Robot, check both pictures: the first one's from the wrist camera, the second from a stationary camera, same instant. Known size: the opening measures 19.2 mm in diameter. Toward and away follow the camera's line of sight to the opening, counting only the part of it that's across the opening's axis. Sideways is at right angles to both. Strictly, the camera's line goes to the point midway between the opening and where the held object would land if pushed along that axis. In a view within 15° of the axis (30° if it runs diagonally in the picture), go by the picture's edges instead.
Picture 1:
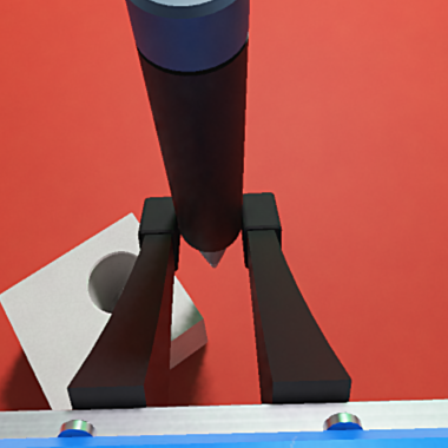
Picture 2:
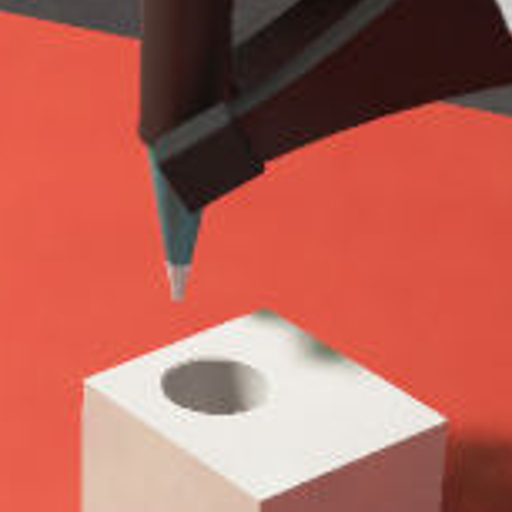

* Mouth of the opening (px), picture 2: [217, 384]
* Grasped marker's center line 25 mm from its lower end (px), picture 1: [211, 235]
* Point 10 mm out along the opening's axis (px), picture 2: [219, 335]

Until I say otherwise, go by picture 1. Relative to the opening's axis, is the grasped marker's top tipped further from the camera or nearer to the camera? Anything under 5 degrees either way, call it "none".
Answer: none

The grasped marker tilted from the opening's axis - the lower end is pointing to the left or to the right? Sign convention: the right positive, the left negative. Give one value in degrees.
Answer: 0
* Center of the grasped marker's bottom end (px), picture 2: [177, 299]
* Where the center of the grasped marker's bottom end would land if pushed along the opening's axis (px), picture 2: [177, 300]
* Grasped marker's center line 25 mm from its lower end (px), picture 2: [181, 178]
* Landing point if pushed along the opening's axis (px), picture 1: [214, 266]
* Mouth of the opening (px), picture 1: [118, 282]
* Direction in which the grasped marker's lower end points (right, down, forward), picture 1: [0.06, 0.49, 0.87]
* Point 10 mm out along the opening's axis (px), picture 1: [111, 272]
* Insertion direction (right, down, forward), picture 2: [0.02, 0.83, 0.56]
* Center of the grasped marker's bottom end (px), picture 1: [214, 265]
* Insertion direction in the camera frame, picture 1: [0.05, 0.50, 0.87]
